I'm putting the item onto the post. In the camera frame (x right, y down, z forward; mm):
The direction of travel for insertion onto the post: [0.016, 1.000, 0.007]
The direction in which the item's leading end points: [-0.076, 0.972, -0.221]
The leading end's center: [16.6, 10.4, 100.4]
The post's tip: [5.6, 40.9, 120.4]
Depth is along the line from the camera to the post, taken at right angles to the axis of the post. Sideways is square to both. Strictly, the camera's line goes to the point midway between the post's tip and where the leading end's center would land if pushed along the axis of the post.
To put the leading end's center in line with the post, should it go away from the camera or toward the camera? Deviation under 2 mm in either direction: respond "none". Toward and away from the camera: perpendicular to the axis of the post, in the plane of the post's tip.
away

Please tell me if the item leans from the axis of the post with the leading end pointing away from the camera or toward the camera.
toward

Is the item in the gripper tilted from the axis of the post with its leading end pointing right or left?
left

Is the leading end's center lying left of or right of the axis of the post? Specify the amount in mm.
right, 13 mm
